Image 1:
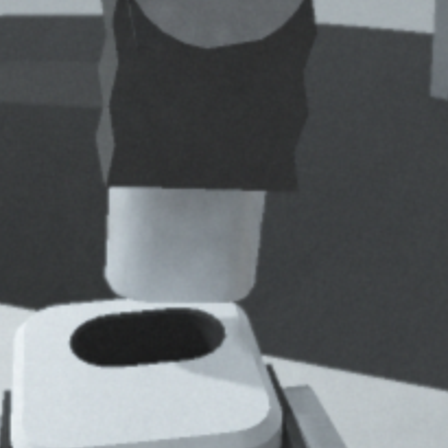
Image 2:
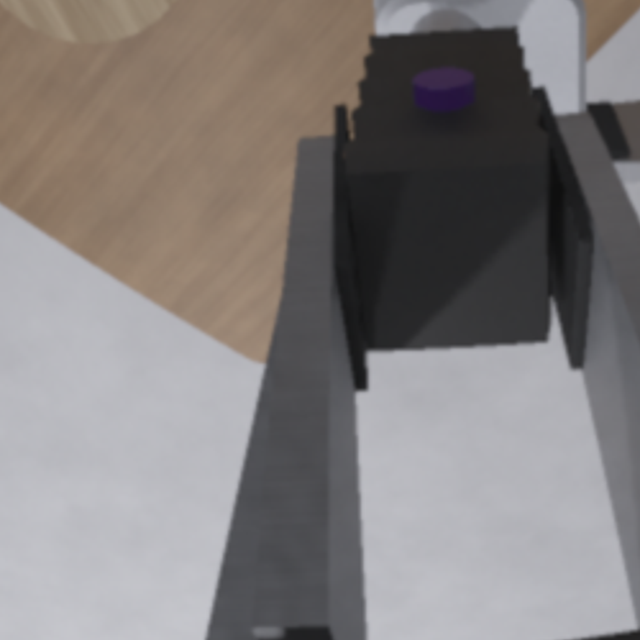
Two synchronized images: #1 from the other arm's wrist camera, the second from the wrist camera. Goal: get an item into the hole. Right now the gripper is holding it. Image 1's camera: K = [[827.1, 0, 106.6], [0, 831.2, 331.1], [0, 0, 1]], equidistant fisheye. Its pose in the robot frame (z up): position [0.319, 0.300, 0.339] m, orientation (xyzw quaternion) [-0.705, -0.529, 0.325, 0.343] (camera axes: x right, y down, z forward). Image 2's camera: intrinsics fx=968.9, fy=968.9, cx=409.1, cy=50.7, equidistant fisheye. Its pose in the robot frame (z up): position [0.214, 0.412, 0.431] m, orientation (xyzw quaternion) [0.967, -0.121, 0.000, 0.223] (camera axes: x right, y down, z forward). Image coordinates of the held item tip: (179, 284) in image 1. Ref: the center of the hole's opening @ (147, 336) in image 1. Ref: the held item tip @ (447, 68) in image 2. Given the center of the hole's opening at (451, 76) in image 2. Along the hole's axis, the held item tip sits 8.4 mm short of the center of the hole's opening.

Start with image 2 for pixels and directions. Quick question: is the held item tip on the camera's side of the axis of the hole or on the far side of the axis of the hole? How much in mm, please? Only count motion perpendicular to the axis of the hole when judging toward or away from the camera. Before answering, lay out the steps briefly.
Image 2: tip at (447, 68), hole at (451, 76)
Image 1: tip at (179, 284), hole at (147, 336)
Let g be the gap along the axis, d the offset away from image 2's camera, and s the offset to the right in image 2
s ≈ -0.4 mm
In image 2 it looks -1.5 mm out along the axis: 0.44 g + 0.9 d = -1.5
In image 1 it looks 7.9 mm out along the axis: 0.83 g - 0.12 d - 0.55 s = 7.9
Solving: g = 8.4 mm, d = -5.8 mm
Answer: 5.8 mm to the camera's side

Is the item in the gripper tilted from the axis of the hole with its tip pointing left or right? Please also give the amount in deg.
3° right

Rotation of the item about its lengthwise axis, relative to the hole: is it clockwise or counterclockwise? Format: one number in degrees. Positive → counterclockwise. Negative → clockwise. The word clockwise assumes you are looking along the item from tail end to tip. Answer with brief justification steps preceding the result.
Across its tip, its midline runs from (412, 70) to (482, 66)
Matched to the hole, that would run from (412, 70) to (482, 66)
So it's rolled about 0°
Answer: 0

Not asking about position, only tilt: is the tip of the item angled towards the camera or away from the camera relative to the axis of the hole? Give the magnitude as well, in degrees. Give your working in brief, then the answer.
If it were straight, the item would be seen about 26° from end-on
It's seen about 19° from end-on
Its tail end leans 26 - 19 = 7° towards the camera, so its tip points away from the camera
Answer: 7° away

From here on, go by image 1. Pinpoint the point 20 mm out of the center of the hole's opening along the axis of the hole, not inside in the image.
(141, 225)

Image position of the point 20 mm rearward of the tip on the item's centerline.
(189, 163)

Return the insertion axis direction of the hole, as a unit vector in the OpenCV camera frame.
[0.07, 0.83, 0.56]

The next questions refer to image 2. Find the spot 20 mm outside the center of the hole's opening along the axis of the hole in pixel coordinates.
(461, 125)

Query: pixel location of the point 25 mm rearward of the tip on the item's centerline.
(448, 119)

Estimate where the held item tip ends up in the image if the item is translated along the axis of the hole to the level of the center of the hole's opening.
(443, 49)

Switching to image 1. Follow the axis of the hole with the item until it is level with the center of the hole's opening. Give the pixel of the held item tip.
(181, 328)
